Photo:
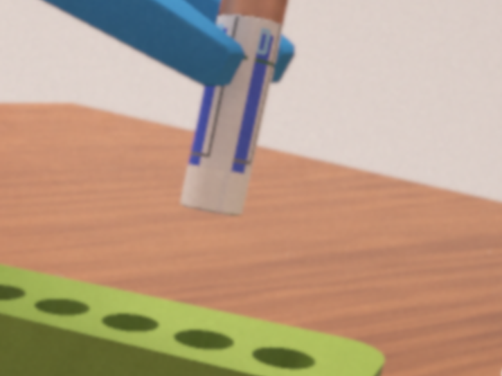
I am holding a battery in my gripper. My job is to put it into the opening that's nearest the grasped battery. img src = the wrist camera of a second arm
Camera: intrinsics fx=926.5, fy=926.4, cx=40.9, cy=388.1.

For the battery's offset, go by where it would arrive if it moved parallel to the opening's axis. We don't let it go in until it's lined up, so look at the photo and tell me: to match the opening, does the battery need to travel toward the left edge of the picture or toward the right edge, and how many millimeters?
Toward the right edge, 1.6 mm
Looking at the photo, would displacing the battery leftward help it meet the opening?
No
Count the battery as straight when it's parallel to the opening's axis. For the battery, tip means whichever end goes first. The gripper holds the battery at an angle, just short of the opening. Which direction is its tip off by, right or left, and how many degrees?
Left, 5 degrees
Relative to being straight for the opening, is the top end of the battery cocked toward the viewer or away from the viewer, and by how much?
Away from the viewer, 9°
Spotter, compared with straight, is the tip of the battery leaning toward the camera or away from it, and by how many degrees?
Toward the camera, 9°
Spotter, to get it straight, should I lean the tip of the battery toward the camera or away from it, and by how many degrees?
Away from the camera, 9°
